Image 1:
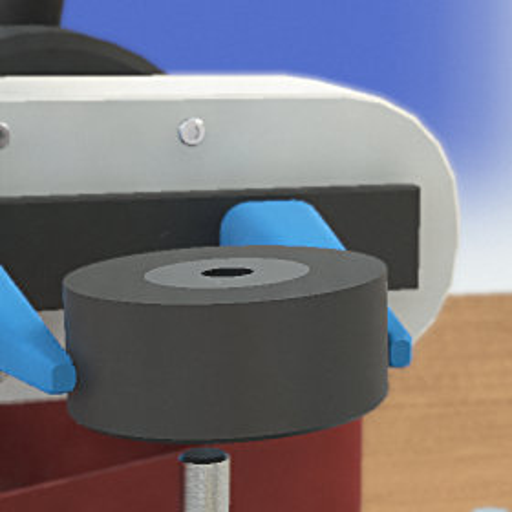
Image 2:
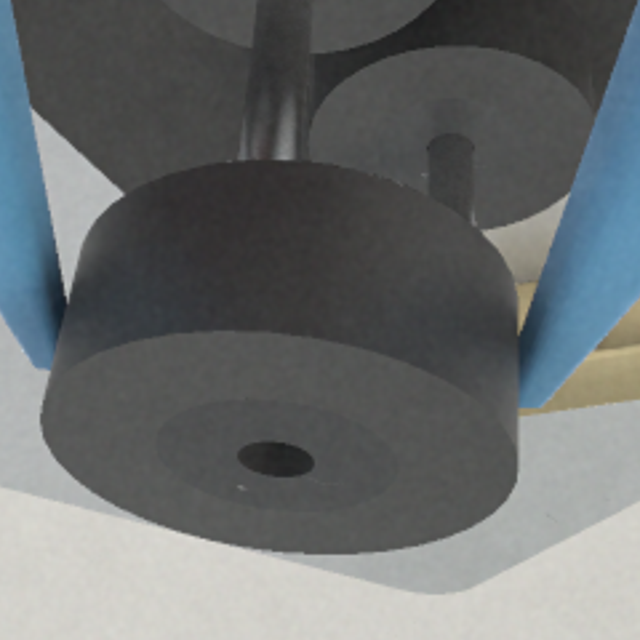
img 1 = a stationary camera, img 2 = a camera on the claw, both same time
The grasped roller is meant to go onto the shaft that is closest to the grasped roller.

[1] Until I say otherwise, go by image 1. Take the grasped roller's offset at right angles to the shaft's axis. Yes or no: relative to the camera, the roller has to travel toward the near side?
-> Yes

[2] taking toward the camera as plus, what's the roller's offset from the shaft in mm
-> -2.2 mm

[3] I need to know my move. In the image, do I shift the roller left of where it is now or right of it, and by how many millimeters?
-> Left of it, 3.4 mm

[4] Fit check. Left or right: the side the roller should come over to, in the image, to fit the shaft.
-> Left

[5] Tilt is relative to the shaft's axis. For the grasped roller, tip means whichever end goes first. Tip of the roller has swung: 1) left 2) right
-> 2
